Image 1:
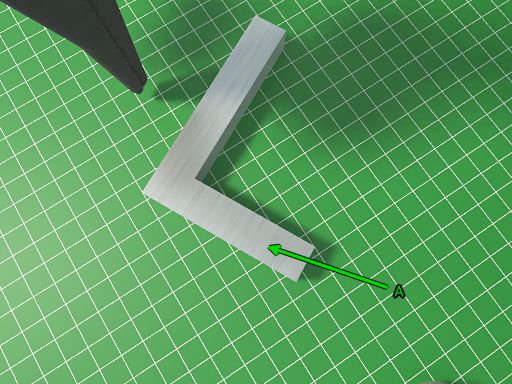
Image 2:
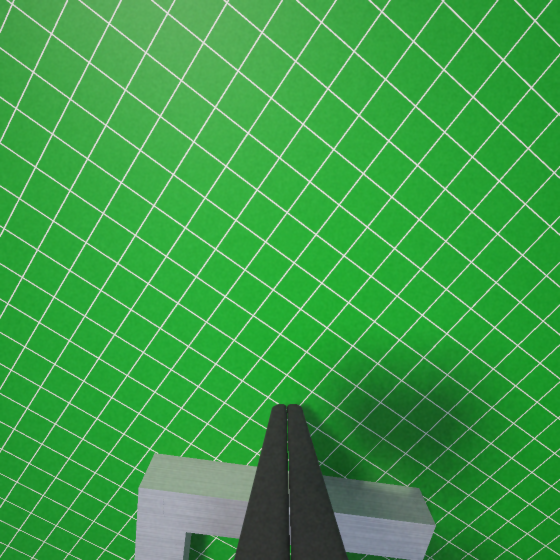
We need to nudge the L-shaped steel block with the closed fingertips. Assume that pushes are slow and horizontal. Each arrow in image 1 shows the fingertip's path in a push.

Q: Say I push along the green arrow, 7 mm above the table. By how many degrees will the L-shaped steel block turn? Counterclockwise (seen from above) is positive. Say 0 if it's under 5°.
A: -9
